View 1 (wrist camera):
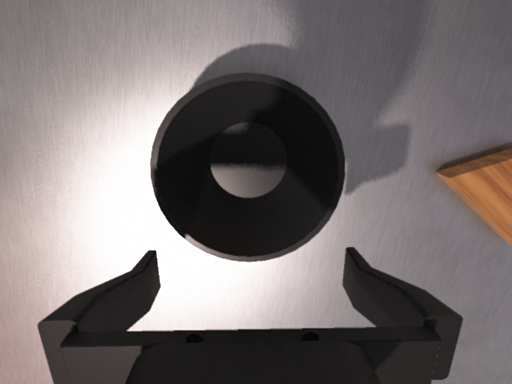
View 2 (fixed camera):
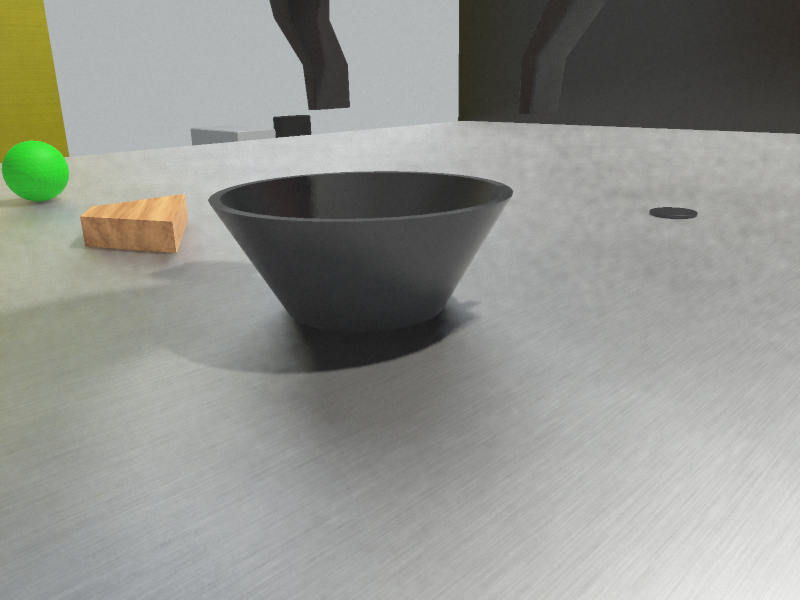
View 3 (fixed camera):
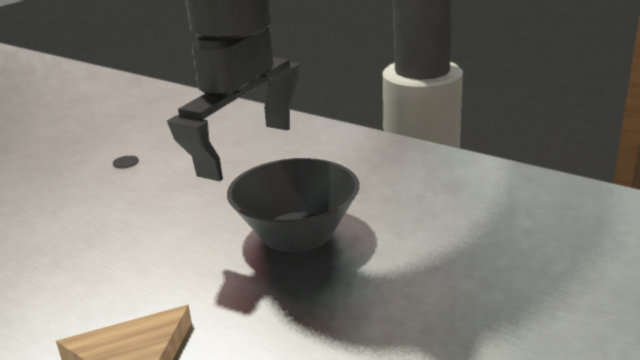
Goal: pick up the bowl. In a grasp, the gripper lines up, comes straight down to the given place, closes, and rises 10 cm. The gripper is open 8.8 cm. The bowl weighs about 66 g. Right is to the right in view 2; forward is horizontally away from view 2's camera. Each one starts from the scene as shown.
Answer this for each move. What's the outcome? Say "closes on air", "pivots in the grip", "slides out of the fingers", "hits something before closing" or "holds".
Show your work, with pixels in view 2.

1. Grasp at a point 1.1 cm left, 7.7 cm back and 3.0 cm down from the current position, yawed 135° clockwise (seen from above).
Open fingertips: [228, 245] and [546, 229]
Their height above the table: 3.4 cm
Way in: clear.
The fingers overlap it by 0.6 cm from their tips.
They meet a corner or a slope.
That's too steep for friction to hold.
Answer: slides out of the fingers

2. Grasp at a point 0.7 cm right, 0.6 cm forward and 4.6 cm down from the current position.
Open fingertips: [356, 218] and [543, 243]
Their height above the table: 1.8 cm
Way in: clear.
The fingers overlap it by 2.2 cm from their tips.
They meet a corner or a slope.
That's too steep for friction to hold.
Answer: slides out of the fingers
